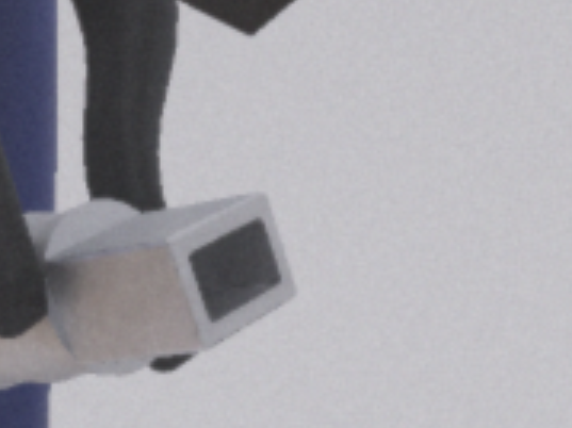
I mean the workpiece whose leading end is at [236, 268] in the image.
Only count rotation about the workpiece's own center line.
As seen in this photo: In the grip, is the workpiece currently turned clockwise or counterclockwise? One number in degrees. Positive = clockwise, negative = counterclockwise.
-30
